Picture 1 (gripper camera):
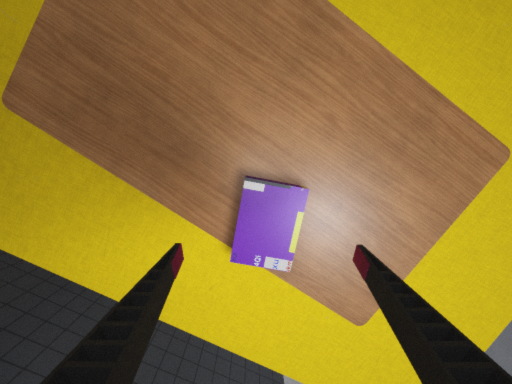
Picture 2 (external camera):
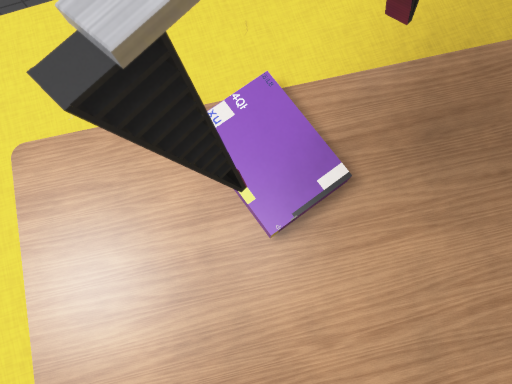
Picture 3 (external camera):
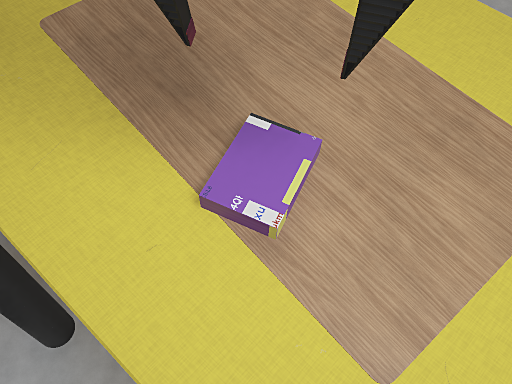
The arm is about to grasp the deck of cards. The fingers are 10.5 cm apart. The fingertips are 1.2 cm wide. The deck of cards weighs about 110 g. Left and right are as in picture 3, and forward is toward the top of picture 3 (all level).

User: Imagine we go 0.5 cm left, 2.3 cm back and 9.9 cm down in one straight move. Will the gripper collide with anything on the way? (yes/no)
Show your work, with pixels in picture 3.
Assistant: Path of the gripper's tip: [266, 54] to [256, 164]
Height above the table: 12.3 cm to 2.4 cm
Nothing is in the way.
Answer: no
